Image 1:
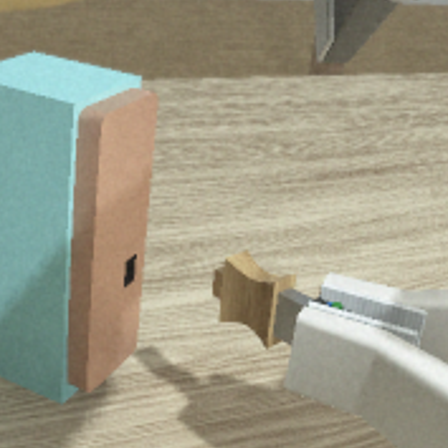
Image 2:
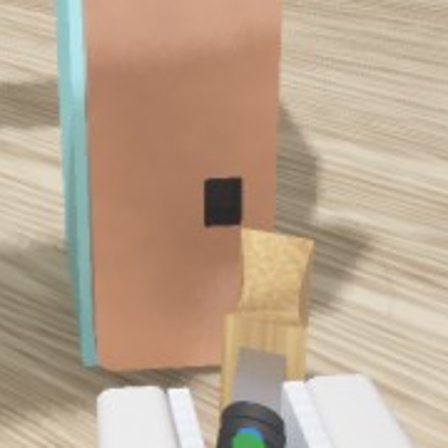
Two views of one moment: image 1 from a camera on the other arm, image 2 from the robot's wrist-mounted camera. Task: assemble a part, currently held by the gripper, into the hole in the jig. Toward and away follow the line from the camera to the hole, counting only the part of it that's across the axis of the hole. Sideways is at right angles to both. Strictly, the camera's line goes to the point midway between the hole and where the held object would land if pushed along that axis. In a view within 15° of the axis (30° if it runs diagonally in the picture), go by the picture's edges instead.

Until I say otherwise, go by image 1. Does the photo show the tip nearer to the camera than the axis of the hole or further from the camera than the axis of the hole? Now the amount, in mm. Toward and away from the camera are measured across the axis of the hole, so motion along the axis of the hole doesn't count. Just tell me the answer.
4 mm nearer
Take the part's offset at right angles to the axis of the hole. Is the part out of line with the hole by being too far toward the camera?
Yes
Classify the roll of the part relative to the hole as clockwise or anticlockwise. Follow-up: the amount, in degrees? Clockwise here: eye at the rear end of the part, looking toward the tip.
1 degree clockwise
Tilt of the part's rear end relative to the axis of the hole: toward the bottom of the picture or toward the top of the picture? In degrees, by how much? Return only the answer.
8 degrees down
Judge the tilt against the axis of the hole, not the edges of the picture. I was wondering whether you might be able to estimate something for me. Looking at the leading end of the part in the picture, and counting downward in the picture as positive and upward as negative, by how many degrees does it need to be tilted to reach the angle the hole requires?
+8°
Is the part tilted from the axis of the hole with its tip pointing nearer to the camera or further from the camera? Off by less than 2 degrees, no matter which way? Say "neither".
further
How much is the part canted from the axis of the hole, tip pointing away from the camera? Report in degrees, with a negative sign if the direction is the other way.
20
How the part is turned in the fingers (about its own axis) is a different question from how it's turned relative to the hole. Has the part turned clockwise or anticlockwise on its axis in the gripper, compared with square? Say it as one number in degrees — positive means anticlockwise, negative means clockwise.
-2
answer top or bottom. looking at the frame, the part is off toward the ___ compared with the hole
top
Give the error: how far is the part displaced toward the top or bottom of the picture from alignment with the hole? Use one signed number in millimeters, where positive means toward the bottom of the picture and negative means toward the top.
-6 mm
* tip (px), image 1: (219, 279)
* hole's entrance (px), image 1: (130, 271)
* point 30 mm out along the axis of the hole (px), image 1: (222, 301)
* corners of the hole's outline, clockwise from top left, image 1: (125, 261), (136, 253), (134, 280), (123, 289)
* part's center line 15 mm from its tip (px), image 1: (258, 300)
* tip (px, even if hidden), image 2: (276, 279)
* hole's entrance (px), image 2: (223, 202)
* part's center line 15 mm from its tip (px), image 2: (266, 351)
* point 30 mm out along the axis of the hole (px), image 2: (278, 328)
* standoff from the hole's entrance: 28 mm
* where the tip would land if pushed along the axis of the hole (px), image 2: (223, 167)
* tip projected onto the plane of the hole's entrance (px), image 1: (131, 251)
